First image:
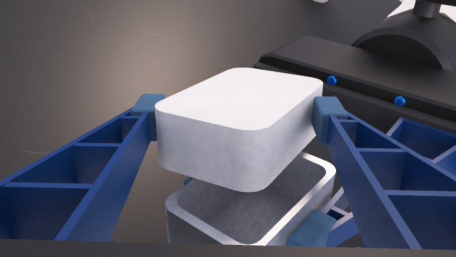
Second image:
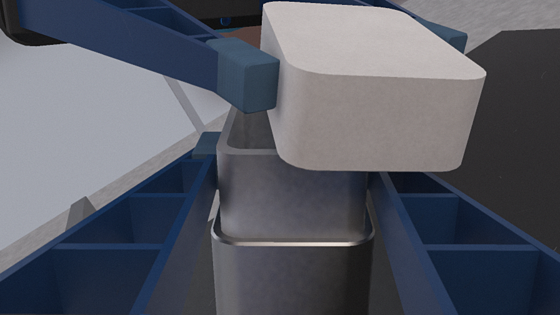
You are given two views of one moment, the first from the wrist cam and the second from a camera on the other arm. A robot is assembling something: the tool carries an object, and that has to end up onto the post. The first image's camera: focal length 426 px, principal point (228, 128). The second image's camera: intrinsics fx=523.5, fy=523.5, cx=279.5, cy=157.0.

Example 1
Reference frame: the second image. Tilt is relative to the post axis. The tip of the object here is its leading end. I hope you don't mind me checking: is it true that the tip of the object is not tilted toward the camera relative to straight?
Yes
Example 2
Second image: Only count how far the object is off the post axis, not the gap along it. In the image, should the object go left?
Yes
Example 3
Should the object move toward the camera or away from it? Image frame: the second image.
away
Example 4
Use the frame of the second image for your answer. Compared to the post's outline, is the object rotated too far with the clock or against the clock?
against
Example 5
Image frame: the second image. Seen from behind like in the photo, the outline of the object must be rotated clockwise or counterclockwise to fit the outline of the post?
clockwise
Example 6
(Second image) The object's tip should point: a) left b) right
b
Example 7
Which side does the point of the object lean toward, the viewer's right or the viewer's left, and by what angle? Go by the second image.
The viewer's left, 6°
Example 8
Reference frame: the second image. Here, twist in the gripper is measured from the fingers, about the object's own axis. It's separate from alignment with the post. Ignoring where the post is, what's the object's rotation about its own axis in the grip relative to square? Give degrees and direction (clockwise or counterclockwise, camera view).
28° clockwise
